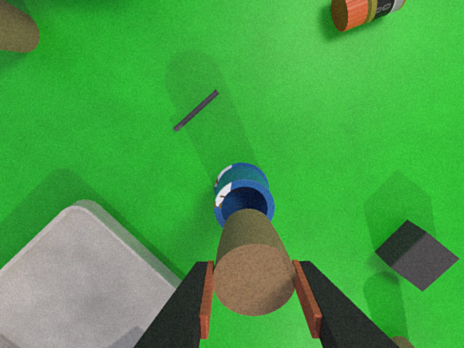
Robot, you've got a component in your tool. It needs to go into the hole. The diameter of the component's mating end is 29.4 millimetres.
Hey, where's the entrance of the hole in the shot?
(244, 208)
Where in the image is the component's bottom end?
(247, 231)
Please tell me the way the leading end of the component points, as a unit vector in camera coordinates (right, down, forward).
[-0.01, -0.26, 0.97]
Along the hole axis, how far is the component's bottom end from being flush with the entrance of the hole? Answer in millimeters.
33.1 mm
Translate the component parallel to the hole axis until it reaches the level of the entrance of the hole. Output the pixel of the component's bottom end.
(244, 207)
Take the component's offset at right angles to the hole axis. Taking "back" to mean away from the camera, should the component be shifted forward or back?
back
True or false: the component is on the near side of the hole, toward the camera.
True
